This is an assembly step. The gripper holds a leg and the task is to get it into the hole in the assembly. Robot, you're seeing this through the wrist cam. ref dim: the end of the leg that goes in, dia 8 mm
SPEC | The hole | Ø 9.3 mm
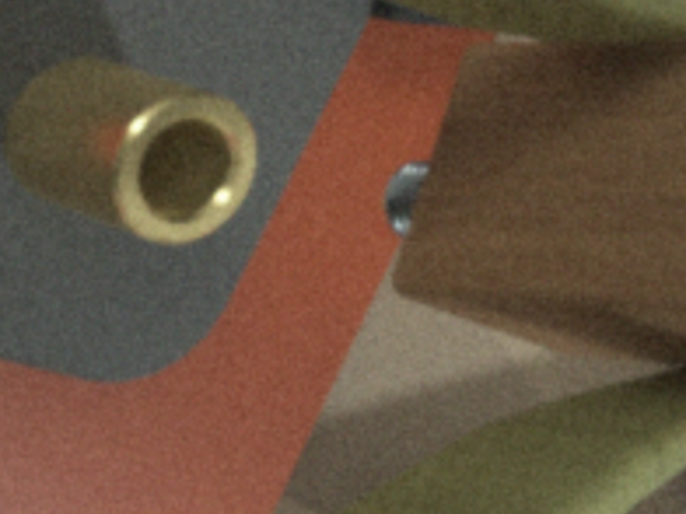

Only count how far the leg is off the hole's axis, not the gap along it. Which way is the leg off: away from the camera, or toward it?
away

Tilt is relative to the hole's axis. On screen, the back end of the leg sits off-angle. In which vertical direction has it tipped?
Up

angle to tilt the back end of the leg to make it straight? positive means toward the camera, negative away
-8°

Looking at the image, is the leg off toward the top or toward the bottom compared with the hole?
It's off toward the top of the image.
